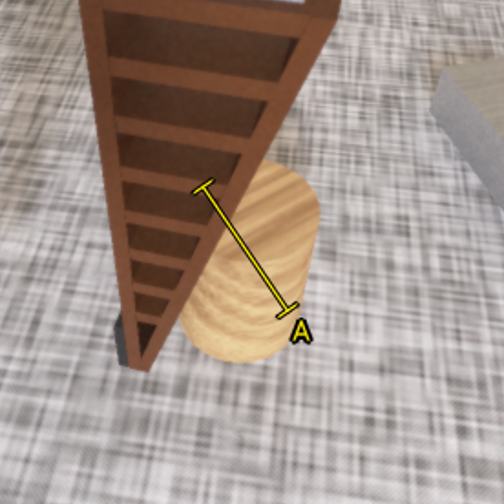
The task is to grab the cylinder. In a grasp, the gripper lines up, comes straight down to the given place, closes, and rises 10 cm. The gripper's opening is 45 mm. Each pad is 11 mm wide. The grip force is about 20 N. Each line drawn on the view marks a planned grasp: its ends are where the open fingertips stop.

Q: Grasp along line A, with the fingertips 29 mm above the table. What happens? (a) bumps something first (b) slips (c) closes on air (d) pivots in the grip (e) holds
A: e
